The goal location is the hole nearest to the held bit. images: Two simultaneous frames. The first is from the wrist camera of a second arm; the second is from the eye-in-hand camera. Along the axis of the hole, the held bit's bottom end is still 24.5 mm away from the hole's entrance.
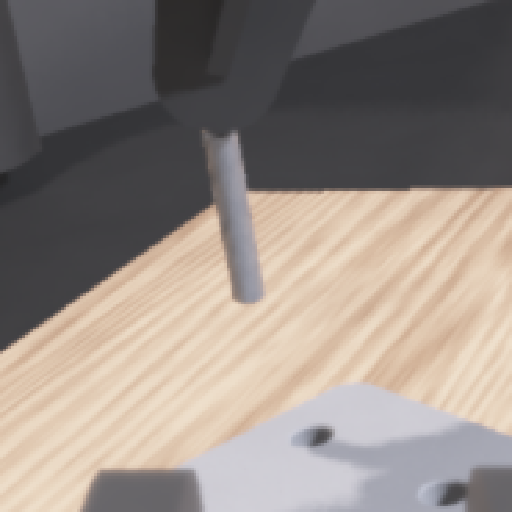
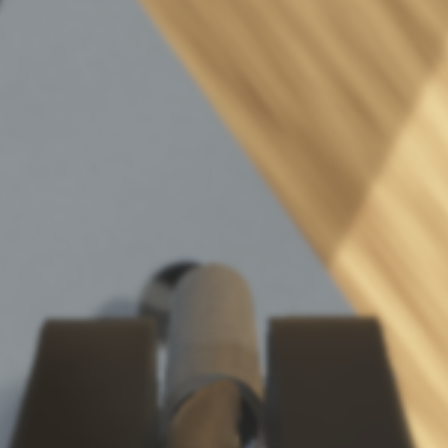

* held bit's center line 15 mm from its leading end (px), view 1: (232, 207)
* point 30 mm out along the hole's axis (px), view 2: (233, 409)
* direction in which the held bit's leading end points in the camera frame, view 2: [-0.02, -0.08, 1.00]
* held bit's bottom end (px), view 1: (249, 298)
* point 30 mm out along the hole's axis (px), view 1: (278, 257)
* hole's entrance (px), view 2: (186, 306)
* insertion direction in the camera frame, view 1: [0.15, 0.92, 0.35]
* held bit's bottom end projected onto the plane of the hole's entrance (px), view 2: (178, 238)
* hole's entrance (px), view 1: (311, 435)
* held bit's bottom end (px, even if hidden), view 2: (212, 301)
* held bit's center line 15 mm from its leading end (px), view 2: (212, 362)

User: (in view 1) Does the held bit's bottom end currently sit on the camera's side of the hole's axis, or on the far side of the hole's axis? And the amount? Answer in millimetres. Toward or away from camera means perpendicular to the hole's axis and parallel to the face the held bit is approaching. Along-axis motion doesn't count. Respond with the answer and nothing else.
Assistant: 0.5 mm to the camera's side

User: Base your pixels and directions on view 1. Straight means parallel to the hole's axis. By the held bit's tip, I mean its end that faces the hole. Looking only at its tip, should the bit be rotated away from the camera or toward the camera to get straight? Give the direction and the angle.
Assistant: Toward the camera, 6°
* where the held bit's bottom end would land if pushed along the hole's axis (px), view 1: (278, 443)

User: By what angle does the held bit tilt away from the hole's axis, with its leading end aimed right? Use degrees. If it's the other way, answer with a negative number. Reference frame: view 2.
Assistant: 6

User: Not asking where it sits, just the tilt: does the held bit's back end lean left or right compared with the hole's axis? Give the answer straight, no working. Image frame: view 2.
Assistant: left
